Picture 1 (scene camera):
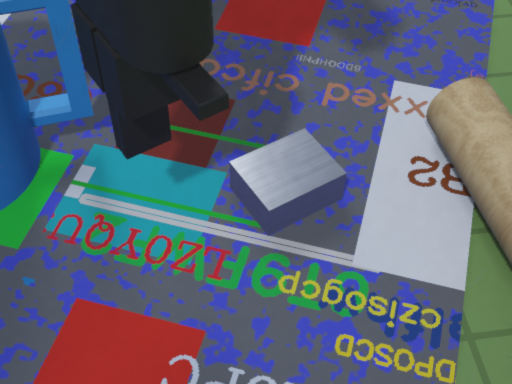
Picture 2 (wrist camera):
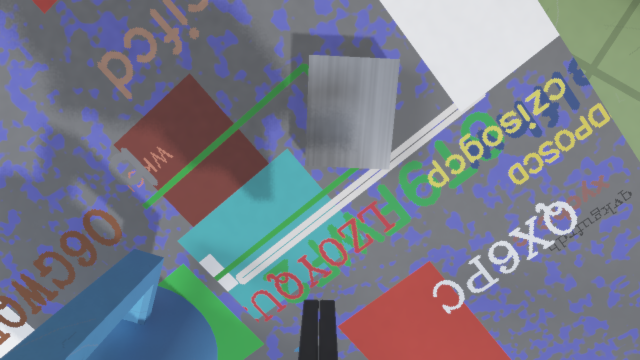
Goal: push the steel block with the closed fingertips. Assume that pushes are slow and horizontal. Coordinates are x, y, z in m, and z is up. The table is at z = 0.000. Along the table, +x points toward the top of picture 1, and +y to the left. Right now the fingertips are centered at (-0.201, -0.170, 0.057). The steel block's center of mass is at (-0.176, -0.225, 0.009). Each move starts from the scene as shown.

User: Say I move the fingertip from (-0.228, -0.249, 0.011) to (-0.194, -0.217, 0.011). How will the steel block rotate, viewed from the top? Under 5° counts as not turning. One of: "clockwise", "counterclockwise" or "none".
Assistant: clockwise

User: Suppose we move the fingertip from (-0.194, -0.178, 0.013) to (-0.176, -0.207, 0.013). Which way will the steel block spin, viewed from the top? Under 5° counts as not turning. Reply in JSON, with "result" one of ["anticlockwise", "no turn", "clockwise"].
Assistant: {"result": "clockwise"}

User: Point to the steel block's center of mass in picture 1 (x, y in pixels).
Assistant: (286, 180)

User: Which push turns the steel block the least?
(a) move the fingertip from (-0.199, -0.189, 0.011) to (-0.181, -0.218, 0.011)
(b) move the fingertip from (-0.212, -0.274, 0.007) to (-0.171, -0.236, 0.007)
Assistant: (a)

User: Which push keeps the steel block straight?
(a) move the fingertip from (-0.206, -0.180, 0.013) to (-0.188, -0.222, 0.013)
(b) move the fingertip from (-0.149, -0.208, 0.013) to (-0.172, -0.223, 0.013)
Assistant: (b)
